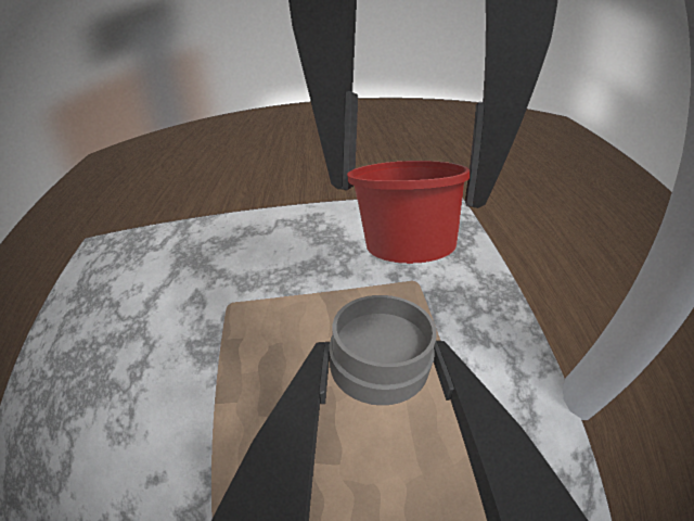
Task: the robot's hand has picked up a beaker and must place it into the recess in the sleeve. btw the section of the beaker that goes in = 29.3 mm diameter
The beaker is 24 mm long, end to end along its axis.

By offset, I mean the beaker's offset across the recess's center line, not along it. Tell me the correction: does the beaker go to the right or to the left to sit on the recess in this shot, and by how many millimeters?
To the left, 5.3 millimeters
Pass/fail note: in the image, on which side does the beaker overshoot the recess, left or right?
Right
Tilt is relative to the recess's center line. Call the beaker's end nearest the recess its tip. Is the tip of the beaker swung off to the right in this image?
Yes.
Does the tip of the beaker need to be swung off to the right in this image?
No.
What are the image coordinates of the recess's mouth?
(385, 326)
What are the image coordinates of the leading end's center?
(411, 242)
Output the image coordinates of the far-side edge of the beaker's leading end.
(412, 226)
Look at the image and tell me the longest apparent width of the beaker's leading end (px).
90 px
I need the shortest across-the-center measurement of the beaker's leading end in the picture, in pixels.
37 px
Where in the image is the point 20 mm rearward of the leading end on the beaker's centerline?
(409, 181)
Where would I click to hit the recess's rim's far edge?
(389, 297)
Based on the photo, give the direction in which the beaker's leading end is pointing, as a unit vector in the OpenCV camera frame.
[0.10, 0.88, 0.46]
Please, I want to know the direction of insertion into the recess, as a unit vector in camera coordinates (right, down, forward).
[-0.03, 0.85, 0.53]
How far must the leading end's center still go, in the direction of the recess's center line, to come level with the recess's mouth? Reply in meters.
0.0380 m
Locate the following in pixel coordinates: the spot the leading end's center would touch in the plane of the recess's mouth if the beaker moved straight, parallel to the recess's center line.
(398, 329)
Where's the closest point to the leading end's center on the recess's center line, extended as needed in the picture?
(395, 239)
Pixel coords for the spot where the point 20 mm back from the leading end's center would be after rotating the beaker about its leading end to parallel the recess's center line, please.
(418, 182)
